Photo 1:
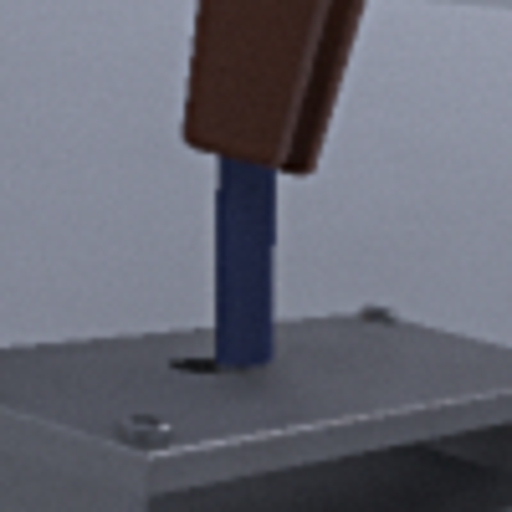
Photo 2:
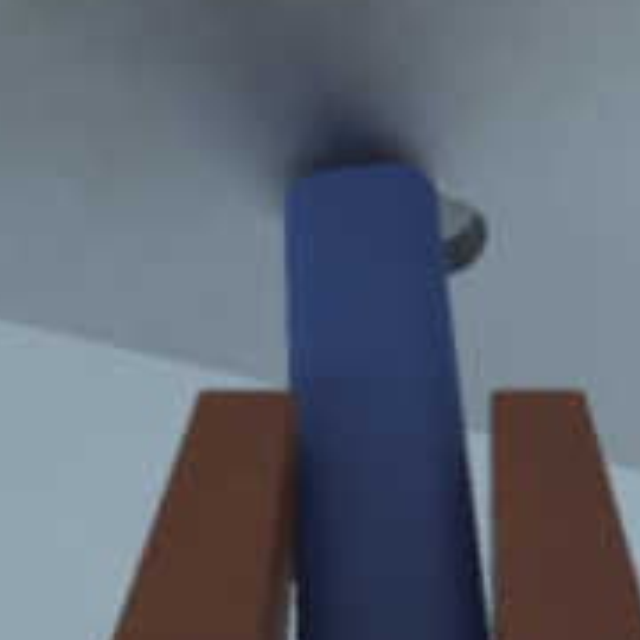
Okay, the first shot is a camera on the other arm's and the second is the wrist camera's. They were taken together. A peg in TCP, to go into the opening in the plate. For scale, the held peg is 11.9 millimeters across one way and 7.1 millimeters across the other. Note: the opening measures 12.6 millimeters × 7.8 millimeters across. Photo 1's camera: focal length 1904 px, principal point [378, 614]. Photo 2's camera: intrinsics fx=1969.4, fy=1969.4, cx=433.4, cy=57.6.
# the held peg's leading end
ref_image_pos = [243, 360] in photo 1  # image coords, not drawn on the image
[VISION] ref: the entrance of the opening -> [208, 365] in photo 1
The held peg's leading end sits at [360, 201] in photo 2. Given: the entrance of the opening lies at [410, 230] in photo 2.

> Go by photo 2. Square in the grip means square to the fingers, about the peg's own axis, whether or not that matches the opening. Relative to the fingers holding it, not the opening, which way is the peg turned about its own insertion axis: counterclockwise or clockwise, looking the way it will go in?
Counterclockwise

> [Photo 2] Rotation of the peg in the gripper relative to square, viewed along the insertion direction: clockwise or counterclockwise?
Counterclockwise

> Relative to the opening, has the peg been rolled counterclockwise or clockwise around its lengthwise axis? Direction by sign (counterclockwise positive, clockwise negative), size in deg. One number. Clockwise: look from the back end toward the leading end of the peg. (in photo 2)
28

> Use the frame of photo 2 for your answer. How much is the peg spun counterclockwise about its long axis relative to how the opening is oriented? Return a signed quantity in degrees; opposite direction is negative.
28

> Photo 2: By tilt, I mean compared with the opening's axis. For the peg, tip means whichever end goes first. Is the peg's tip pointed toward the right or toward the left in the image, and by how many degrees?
Toward the right, 3°

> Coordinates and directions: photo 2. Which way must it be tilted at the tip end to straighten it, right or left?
left

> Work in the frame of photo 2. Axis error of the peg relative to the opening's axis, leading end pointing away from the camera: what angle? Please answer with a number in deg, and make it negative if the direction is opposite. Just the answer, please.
-7

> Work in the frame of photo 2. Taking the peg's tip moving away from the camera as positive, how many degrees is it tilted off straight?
-7°

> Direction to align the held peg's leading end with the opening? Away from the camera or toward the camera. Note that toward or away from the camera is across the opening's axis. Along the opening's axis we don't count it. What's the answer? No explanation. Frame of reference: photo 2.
away

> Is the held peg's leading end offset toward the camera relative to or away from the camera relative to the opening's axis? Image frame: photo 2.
toward

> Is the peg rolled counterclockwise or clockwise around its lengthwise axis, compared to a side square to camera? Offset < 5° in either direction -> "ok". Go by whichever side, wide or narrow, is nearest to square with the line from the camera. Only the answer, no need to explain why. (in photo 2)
ok

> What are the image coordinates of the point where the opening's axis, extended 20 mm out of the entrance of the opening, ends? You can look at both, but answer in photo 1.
[226, 213]

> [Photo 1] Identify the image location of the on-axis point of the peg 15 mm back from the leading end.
[245, 246]

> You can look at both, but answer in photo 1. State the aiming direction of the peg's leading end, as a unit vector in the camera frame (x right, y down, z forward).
[-0.03, 0.97, 0.25]

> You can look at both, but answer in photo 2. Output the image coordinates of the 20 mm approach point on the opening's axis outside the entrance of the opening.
[443, 399]

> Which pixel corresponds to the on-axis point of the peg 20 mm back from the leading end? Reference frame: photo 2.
[375, 396]

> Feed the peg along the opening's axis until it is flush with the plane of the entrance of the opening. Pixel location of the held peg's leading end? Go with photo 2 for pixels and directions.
[359, 196]

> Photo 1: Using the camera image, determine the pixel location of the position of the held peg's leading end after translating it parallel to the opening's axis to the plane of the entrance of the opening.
[243, 366]

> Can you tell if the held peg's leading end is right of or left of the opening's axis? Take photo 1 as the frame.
right

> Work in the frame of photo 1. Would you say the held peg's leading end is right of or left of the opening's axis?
right
